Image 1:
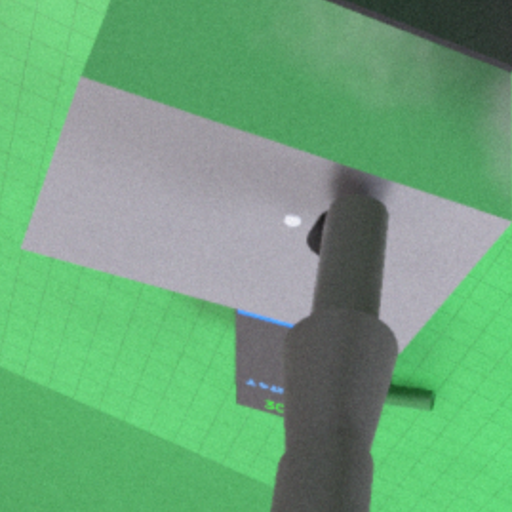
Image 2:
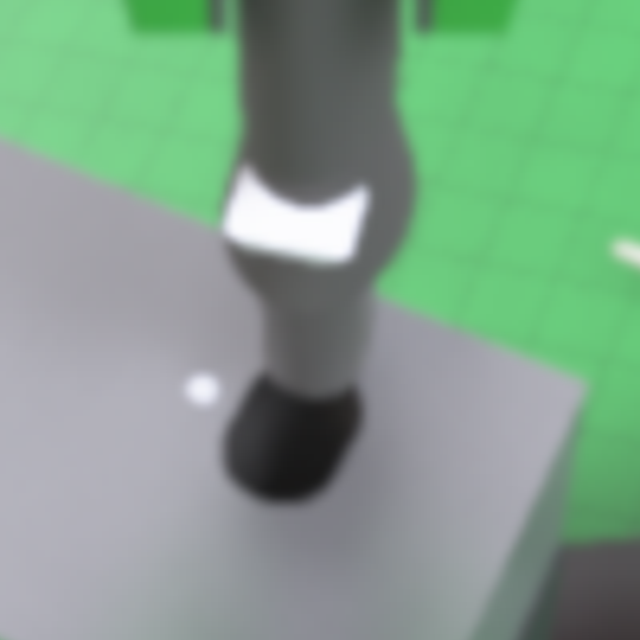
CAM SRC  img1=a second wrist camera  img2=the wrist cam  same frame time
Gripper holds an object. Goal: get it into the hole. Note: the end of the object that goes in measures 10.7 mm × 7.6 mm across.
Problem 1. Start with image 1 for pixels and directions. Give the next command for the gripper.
Turn the object 12° clockwise, as seen from its rear end. Move the object 0.0011 m left and 0.0068 m to the far side. Then push it straight in.
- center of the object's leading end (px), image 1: (356, 220)
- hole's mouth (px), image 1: (345, 235)
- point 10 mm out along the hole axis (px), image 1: (337, 298)
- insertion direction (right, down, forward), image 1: [0.00, -0.72, 0.70]
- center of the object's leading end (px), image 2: (320, 334)
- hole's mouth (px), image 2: (292, 430)
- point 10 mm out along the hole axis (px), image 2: (291, 366)
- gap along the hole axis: 0.0026 m
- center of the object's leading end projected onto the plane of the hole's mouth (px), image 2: (320, 350)
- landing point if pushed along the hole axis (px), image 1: (358, 204)
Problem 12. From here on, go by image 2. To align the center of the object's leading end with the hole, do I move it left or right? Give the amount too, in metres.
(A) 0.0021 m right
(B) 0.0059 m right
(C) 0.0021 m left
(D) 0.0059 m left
C
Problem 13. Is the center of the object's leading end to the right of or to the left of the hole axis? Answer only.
right
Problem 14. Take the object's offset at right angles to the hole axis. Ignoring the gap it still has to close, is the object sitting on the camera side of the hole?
No
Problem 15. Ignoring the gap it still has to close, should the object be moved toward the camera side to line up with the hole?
Yes
